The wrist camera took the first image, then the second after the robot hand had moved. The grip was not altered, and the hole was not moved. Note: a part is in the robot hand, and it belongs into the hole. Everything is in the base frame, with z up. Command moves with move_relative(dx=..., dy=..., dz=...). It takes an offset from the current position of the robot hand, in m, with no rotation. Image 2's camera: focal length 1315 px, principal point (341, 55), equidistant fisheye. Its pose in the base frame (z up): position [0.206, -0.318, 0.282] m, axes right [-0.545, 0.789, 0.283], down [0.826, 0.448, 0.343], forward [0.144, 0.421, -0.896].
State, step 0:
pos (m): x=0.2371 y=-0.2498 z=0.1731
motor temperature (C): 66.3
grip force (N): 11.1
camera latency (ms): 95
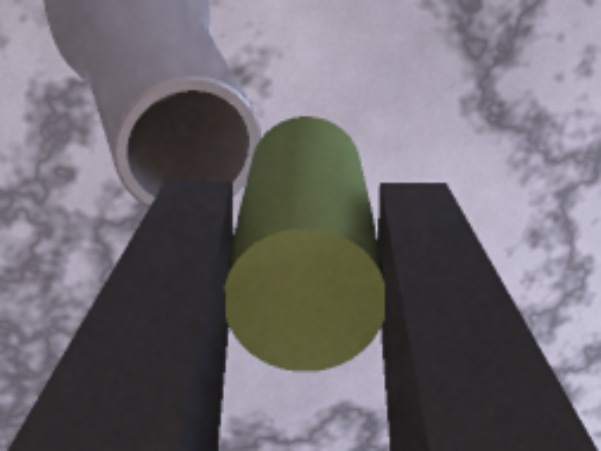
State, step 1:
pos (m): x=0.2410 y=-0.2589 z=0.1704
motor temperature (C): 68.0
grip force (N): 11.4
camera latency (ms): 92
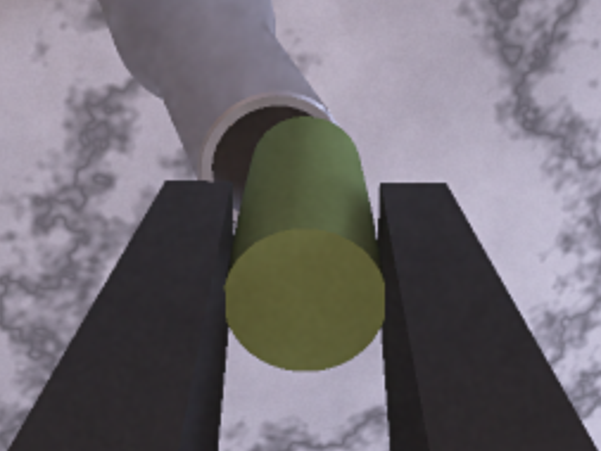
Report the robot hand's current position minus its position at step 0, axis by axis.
x=0.0039 y=-0.0091 z=-0.0027
